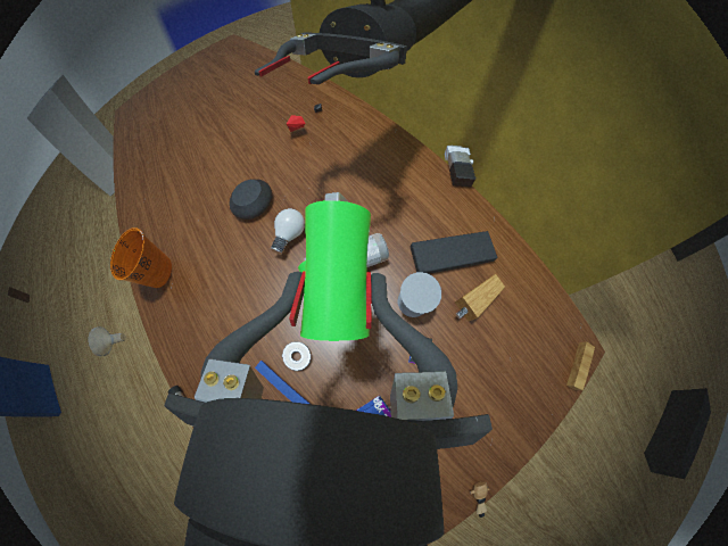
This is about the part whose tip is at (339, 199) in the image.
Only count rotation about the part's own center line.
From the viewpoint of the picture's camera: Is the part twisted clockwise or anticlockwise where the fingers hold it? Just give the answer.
Anticlockwise
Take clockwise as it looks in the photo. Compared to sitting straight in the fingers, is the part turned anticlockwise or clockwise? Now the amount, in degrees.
17° anticlockwise
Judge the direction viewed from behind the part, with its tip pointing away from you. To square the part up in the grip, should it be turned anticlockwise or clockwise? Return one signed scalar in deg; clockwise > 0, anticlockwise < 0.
17
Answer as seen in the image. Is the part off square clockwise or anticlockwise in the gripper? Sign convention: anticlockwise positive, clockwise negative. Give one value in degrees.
17
